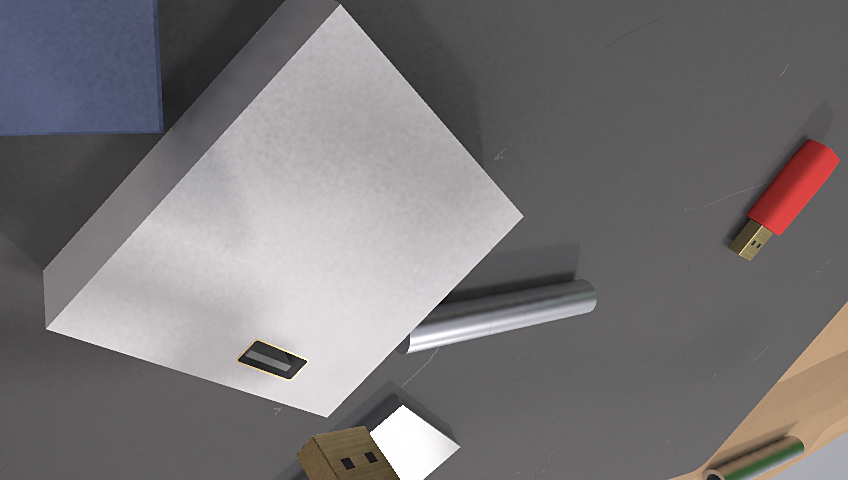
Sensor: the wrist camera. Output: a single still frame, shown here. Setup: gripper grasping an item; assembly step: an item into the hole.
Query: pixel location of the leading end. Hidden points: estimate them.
(331, 439)
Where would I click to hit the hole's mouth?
(274, 360)
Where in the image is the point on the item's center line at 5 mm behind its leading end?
(348, 466)
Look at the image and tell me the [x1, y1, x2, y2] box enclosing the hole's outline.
[236, 339, 308, 379]
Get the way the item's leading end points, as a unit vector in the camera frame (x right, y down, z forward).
[-0.59, -0.63, 0.50]
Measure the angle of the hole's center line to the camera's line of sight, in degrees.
49 degrees
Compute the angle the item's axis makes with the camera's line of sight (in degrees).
69 degrees
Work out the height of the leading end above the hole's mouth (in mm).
18.6 mm
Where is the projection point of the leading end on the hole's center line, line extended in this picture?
(311, 445)
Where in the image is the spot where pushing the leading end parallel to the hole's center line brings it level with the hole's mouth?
(291, 356)
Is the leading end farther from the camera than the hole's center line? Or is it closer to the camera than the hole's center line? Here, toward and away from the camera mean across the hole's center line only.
Farther
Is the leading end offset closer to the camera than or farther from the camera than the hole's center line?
Farther
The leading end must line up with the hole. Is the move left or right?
Left
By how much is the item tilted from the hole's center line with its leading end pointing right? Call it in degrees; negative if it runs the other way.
-6
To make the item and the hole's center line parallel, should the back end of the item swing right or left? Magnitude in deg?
Left, 6 degrees
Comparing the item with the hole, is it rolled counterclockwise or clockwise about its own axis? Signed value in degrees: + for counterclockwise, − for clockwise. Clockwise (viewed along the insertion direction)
12
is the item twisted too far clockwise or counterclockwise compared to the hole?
counterclockwise
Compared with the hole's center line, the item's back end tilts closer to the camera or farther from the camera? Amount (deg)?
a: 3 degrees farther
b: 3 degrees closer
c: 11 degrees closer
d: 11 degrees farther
d
